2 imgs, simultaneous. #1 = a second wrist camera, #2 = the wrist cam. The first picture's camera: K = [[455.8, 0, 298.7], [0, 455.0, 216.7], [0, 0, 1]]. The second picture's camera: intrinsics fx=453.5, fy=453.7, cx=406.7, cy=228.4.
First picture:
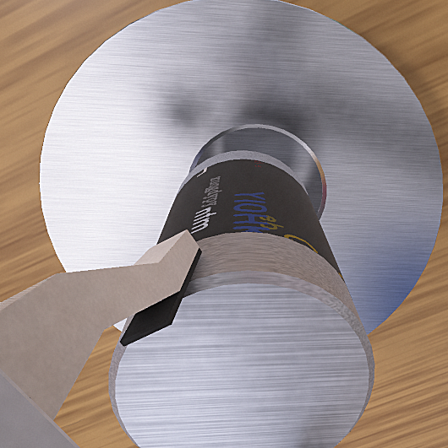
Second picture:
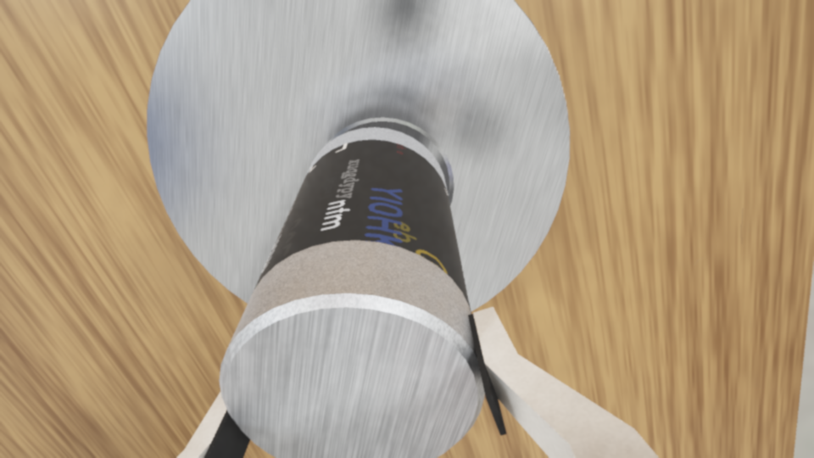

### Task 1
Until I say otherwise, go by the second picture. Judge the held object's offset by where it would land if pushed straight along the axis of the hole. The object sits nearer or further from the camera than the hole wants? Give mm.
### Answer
Nearer, 5.4 mm.

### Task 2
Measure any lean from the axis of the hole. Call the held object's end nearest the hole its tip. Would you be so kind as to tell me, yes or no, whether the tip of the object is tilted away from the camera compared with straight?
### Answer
No

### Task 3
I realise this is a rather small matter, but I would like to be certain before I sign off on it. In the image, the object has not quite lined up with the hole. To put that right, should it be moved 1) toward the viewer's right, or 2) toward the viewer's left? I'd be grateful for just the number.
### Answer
1

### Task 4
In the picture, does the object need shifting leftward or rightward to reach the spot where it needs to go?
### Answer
It needs shifting rightward.

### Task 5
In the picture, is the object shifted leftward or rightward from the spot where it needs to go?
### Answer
It's shifted leftward.
